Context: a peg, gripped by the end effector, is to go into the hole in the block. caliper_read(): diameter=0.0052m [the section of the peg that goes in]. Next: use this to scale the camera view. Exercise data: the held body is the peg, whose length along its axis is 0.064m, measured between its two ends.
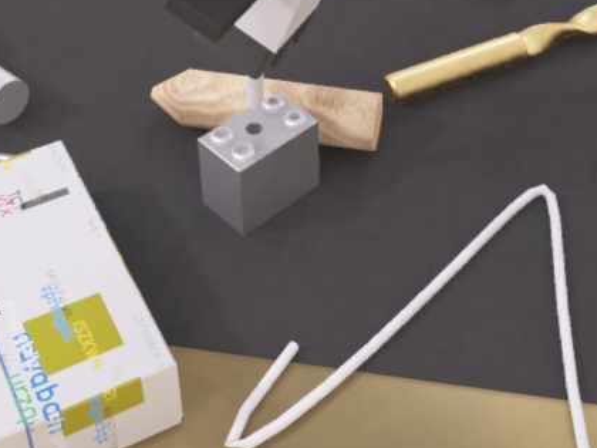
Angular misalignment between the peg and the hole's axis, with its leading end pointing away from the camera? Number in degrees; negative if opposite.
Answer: -2
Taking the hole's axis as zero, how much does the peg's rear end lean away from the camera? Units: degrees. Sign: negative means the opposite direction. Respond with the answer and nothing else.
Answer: 2
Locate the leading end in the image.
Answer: (254, 105)
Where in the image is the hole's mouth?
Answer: (254, 128)
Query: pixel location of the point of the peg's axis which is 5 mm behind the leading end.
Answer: (254, 93)
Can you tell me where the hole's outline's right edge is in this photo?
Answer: (262, 128)
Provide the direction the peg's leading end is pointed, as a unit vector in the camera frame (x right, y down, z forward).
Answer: [-0.07, 0.83, 0.55]
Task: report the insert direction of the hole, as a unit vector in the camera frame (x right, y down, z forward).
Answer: [-0.02, 0.81, 0.59]
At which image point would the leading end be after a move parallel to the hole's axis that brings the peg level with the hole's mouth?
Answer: (255, 126)
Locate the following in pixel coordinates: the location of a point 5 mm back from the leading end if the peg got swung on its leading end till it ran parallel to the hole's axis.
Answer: (254, 93)
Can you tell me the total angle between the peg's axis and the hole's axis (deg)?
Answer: 4°
